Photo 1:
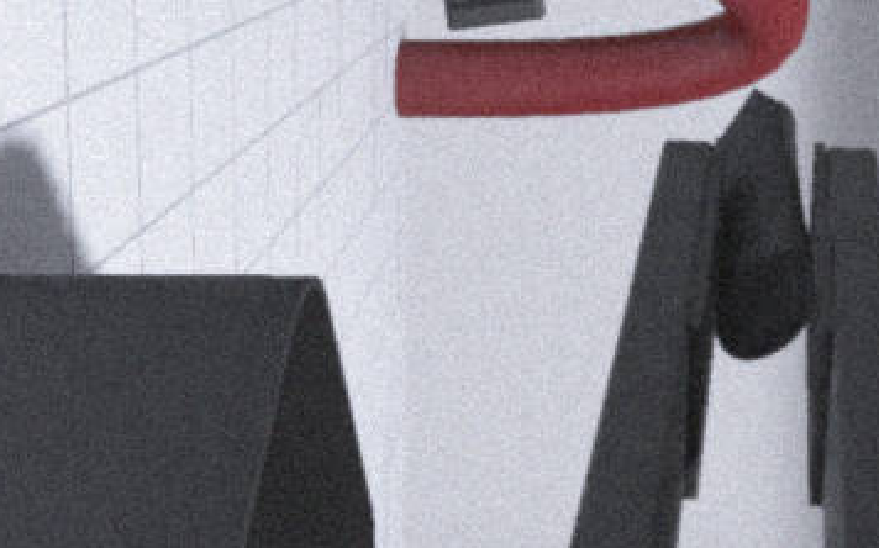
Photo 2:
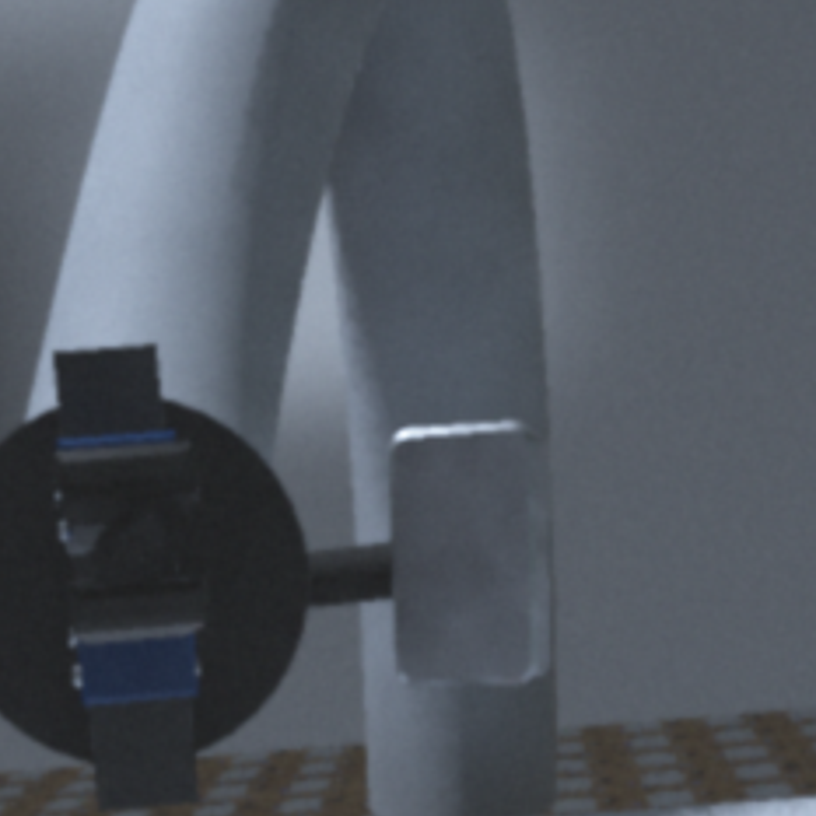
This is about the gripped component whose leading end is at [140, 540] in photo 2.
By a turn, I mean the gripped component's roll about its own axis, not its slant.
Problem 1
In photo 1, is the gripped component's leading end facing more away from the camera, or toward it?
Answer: away

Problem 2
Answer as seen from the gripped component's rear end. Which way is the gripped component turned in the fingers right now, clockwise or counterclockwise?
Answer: clockwise

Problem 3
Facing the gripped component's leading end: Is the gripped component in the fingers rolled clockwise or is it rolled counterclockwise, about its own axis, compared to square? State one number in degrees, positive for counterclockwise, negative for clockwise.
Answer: 29.2
